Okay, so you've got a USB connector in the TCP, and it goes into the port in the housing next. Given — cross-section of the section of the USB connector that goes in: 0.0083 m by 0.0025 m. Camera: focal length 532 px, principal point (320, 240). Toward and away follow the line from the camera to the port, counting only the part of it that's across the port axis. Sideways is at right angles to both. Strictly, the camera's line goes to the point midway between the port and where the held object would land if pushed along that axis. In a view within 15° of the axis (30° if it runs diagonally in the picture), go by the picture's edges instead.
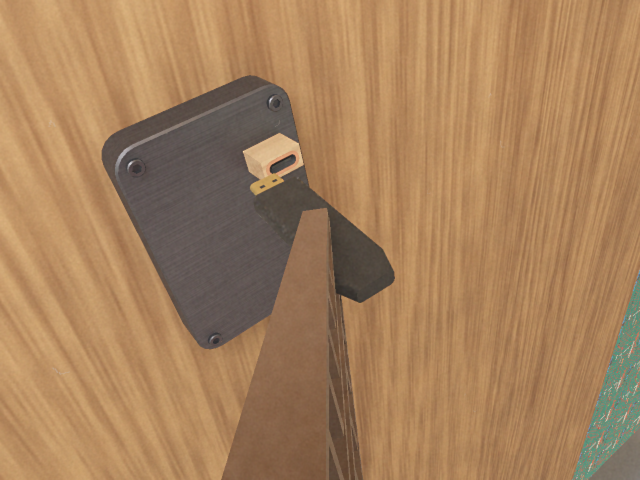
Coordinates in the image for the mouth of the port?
(282, 164)

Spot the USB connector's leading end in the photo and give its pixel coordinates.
(263, 181)

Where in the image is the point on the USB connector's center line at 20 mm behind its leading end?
(303, 219)

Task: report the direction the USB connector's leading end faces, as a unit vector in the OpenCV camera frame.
[-0.55, -0.52, 0.66]

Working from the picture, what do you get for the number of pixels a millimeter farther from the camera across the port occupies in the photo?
2.8

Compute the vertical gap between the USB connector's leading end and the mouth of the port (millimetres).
7.9

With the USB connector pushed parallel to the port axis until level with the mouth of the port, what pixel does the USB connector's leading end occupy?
(248, 171)

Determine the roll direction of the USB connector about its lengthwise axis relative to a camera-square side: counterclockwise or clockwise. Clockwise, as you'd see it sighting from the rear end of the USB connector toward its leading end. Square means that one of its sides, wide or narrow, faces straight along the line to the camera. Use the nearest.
Clockwise

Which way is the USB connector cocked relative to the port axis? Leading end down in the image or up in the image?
Up

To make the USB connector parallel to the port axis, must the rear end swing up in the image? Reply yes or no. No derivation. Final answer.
Yes

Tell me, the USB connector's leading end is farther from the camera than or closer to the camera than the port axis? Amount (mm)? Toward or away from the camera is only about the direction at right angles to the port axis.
8.3 mm closer

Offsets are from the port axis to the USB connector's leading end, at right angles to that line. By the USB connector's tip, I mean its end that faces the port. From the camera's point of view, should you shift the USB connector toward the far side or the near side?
The far side
